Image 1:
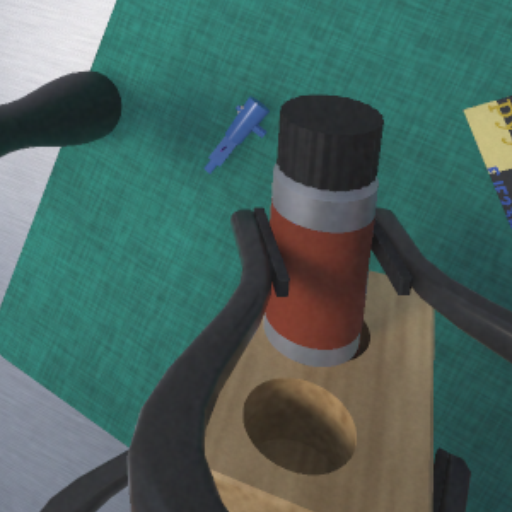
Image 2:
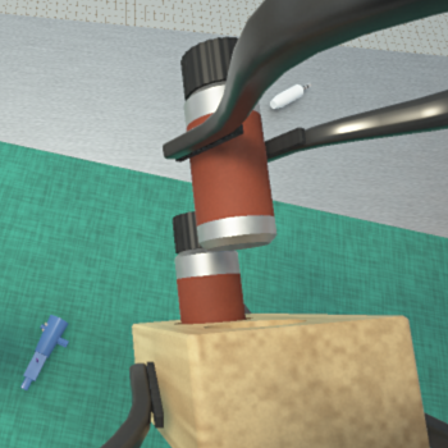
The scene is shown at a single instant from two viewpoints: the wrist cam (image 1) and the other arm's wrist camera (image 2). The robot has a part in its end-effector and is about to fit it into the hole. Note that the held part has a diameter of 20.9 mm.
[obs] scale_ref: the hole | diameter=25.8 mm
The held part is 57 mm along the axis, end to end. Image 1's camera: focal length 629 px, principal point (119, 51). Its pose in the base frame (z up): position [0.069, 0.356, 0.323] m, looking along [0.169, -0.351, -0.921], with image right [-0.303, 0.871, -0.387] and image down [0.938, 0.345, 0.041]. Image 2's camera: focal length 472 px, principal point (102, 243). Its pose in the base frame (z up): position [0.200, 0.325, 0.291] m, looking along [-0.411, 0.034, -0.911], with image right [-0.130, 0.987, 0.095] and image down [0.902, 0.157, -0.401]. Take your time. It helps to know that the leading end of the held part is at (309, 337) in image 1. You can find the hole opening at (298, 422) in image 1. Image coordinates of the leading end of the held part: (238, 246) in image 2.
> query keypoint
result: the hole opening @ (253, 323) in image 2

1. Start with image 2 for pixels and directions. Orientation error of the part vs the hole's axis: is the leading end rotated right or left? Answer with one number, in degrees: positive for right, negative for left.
0
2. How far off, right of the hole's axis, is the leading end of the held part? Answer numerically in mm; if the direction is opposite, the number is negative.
-1.6
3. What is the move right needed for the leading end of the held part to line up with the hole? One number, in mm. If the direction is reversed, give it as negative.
1.6
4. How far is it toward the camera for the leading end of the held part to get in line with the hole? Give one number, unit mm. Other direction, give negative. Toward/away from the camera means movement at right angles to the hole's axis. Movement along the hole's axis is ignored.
4.4
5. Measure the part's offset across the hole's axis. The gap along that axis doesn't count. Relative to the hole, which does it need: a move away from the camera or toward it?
toward
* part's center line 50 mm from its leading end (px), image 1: (328, 142)
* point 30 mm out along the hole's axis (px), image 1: (308, 319)
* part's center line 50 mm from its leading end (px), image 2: (217, 76)
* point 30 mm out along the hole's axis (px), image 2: (239, 211)
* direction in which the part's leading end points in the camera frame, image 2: [0.08, 0.99, -0.13]
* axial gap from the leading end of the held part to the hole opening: 20.9 mm
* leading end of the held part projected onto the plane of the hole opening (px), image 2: (247, 323)
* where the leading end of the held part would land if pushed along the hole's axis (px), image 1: (302, 407)
